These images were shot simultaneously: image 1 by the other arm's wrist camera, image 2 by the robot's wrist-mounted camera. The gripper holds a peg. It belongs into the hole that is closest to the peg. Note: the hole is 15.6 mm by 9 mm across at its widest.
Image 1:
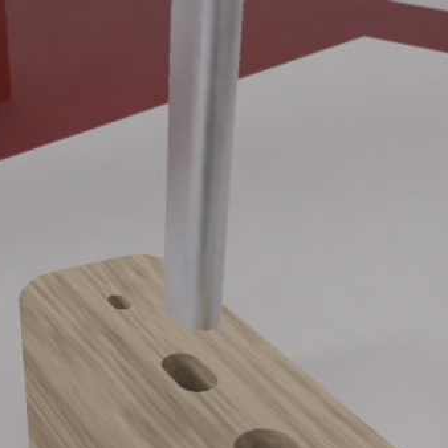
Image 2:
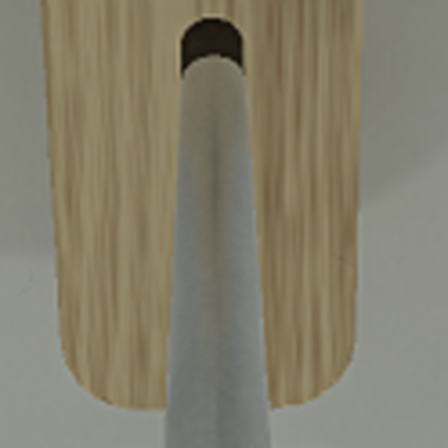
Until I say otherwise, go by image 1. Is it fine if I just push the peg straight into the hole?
Yes. It's lined up and straight, so guide it straight in.
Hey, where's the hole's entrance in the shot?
(189, 372)
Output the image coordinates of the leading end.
(191, 312)
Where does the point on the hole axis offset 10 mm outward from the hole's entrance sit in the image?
(191, 332)
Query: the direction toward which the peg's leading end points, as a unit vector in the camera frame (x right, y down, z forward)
[-0.04, 0.86, 0.51]
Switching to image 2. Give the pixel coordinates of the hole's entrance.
(212, 69)
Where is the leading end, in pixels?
(214, 110)
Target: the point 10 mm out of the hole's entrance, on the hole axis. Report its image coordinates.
(213, 96)
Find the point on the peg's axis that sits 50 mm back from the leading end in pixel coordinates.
(216, 300)
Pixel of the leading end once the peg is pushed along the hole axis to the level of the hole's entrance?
(213, 70)
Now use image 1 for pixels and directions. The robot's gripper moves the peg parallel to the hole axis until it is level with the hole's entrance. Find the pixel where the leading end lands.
(188, 371)
